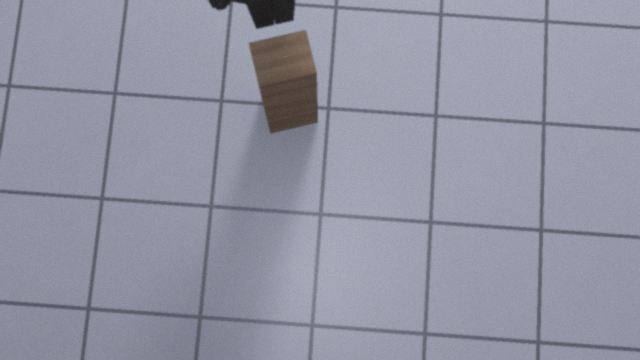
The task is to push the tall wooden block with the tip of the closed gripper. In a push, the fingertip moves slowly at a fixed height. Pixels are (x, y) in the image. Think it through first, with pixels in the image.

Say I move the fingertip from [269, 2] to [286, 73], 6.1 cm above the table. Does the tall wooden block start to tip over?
Center of mass: [286, 86]
The push is 6.1 cm up, and the edge of the base is 1.0 cm past the center of mass.
Tipping takes table friction over about 0.2, and most tables have more.
Answer: Yes
